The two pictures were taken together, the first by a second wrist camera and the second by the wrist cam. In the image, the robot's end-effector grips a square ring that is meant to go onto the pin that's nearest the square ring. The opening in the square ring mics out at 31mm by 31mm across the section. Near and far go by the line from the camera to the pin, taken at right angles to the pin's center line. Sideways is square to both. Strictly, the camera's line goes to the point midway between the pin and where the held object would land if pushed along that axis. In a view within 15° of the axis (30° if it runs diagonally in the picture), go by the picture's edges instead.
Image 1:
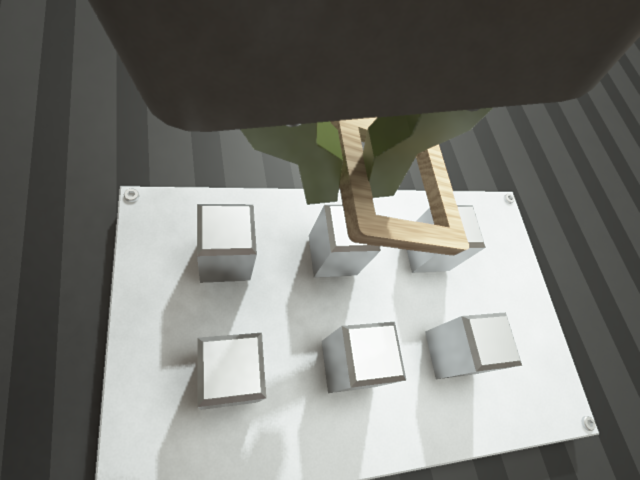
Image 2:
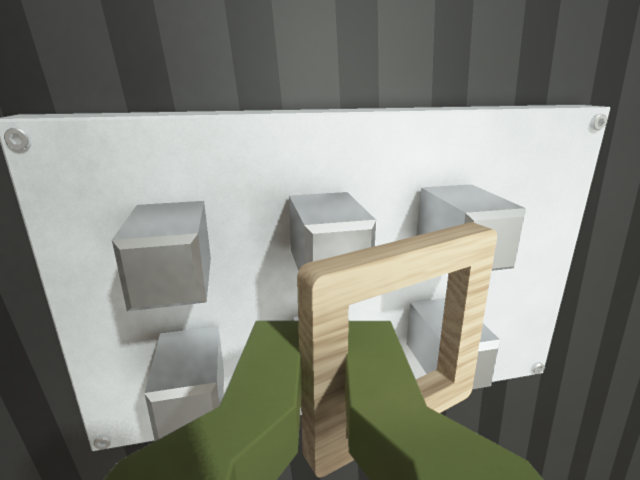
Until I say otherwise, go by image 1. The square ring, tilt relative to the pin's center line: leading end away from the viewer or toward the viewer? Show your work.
Leading end at (392, 187)
10 mm back along its center line: (414, 170)
If it were straight, that would be at (405, 170)
The difference has a component of 5.2 px away from the viewer
At about 2.45 px/mm, that's 5.2 / 2.45 = 2.1 mm
Its back end leans asin(2.1 / 10) = 12° that way, so its leading end points toward the viewer
Answer: Toward

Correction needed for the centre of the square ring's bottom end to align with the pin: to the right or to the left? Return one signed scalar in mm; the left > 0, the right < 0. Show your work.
Leading end at (392, 187), pin at (353, 225)
Gap along the axis ≈ 35.0 mm
Pushed straight on, it lands at (359, 231)
Its miss has a component of 7.9 px to the right
Scale that way ≈ 2.46 px/mm
Offset = 7.9 / 2.46 = 3.2 mm
Answer: 3.2

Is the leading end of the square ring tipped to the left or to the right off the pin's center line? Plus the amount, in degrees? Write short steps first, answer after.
Leading end at (392, 187)
10 mm back along its center line: (414, 170)
If it were straight, that would be at (405, 170)
The difference has a component of 7.3 px to the right
At about 3.24 px/mm, that's 7.3 / 3.24 = 2.3 mm
Its back end leans asin(2.3 / 10) = 13° that way, so its leading end points to the left
Answer: Left, 13°

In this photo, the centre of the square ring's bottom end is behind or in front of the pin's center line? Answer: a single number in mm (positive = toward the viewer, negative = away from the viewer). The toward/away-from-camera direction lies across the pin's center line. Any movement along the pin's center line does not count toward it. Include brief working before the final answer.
Image 1: leading end at (392, 187), pin at (353, 225)
Image 2: leading end at (391, 336), pin at (342, 258)
Let g be the gap along the axis, d the offset away from image 1's camera, and s the offset to the right in image 1
s ≈ 3.2 mm
In image 1 it looks 17.7 mm out along the axis: 0.53 g + 0.85 d - 0.02 s = 17.7
In image 2 it looks 20.0 mm out along the axis: 0.49 g - 0.28 d + 0.83 s = 20.0
Solving: g = 34.9 mm, d = -0.9 mm
Answer: 0.9
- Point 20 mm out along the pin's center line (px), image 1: (370, 201)
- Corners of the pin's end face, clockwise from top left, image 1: (330, 206), (370, 206), (377, 244), (336, 245)
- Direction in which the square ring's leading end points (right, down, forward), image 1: [-0.52, 0.41, 0.75]
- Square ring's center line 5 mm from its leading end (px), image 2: (407, 348)
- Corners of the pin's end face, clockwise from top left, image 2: (312, 233), (371, 228), (369, 282), (313, 288)
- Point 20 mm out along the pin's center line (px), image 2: (363, 292)
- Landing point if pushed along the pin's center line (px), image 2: (347, 266)

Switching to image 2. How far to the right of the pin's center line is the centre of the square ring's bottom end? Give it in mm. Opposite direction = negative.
1.8

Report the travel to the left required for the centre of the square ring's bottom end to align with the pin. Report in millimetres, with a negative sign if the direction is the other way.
1.8
